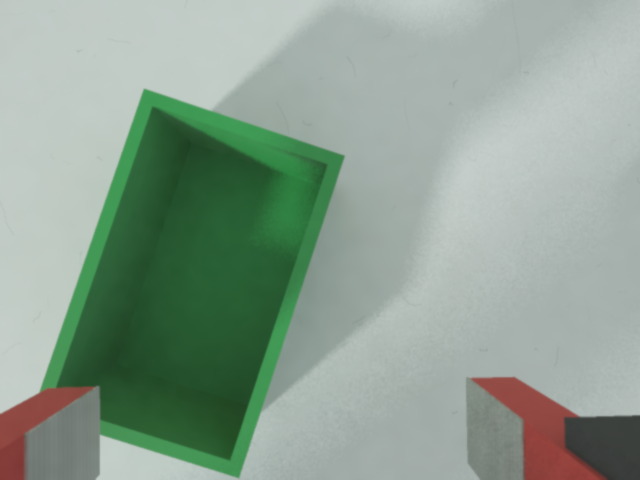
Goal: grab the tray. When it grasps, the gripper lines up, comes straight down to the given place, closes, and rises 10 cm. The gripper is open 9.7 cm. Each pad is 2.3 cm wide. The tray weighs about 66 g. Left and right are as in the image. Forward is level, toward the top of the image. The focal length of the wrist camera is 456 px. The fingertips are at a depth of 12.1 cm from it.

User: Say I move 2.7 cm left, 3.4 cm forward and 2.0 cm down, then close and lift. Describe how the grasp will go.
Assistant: It's held firmly, and lifts cleanly.

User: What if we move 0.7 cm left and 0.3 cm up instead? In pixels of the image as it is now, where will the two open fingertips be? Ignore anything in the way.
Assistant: (68, 434) and (445, 424)

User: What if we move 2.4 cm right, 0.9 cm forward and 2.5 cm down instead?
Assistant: (210, 370) and (510, 363)

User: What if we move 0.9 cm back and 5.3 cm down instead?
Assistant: (162, 398) and (417, 391)

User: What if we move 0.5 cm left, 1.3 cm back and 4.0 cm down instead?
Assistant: (137, 422) and (413, 415)

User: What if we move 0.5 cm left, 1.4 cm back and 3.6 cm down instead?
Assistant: (132, 430) and (415, 422)
